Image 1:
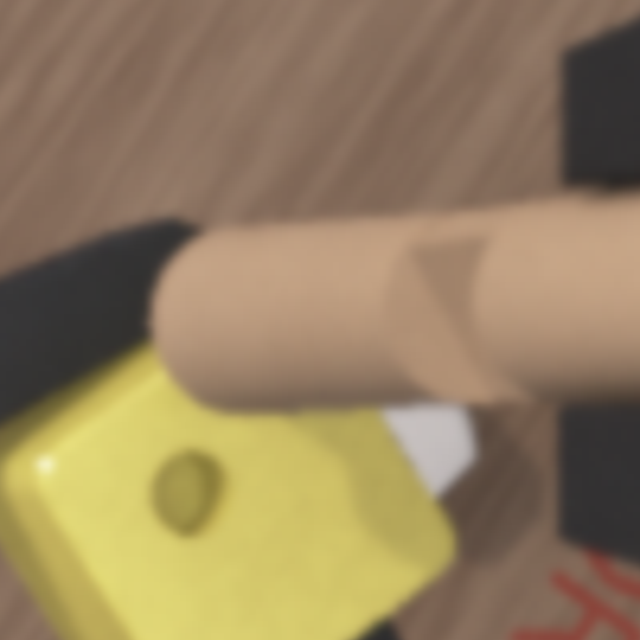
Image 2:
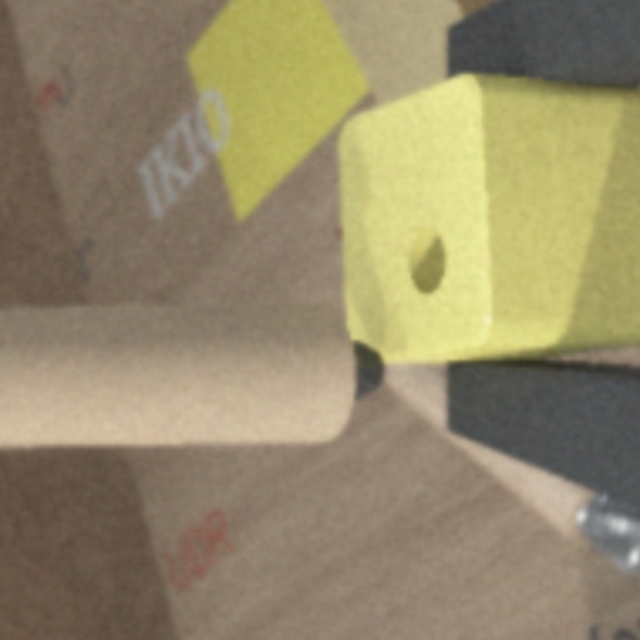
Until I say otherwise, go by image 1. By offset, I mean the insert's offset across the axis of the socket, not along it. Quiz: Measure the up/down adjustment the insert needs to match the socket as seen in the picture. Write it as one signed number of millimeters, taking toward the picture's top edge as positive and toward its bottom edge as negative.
-9.9 mm
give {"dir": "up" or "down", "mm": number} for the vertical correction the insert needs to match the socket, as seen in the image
{"dir": "down", "mm": 9.9}
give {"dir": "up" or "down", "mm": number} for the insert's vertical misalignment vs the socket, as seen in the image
{"dir": "up", "mm": 9.9}
